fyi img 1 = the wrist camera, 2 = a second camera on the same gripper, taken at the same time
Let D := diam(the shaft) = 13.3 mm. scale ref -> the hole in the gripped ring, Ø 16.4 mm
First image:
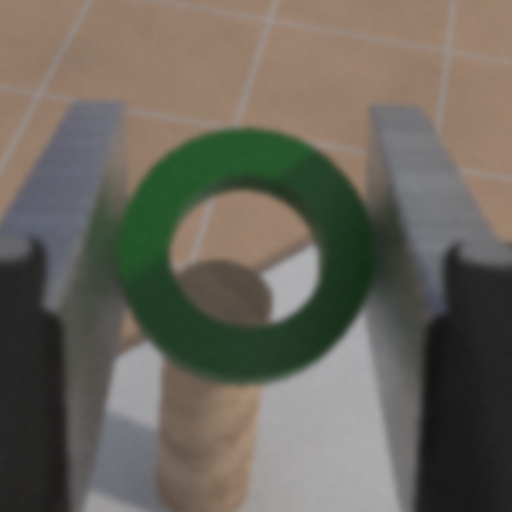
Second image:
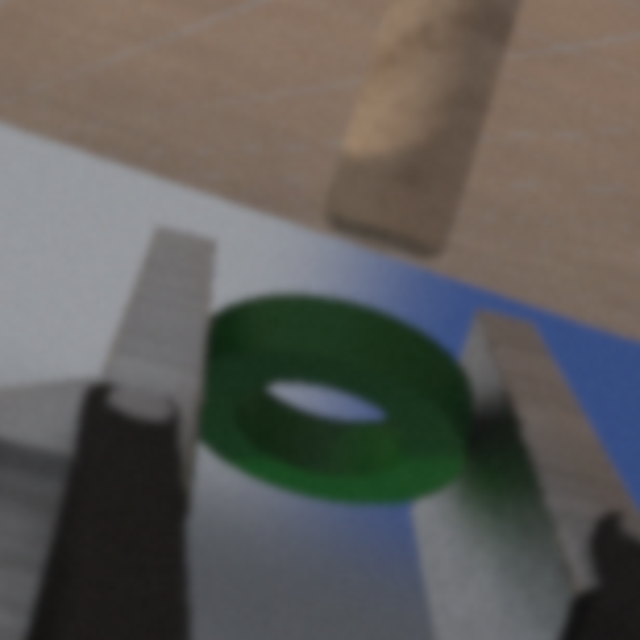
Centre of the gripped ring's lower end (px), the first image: (243, 262)
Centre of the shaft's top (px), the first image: (220, 291)
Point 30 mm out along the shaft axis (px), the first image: (237, 96)
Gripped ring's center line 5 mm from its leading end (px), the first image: (247, 251)
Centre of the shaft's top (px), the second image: (380, 244)
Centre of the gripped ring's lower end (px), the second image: (332, 374)
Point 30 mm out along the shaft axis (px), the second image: (290, 531)
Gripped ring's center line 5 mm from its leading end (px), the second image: (322, 420)
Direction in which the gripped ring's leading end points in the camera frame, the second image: [0.23, -0.73, 0.65]
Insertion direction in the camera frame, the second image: [0.31, -0.94, 0.14]
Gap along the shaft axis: 13.8 mm
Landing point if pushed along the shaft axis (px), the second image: (375, 236)
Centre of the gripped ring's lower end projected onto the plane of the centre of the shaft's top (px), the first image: (235, 346)
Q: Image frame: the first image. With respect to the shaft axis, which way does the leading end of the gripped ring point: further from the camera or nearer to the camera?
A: Further
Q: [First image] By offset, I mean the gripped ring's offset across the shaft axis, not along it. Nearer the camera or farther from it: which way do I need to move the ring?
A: Farther from it.
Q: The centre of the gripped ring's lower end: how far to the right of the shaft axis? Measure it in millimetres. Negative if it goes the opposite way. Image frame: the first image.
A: +2.4
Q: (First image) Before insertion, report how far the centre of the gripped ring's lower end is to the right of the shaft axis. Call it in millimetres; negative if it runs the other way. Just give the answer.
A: +2.4
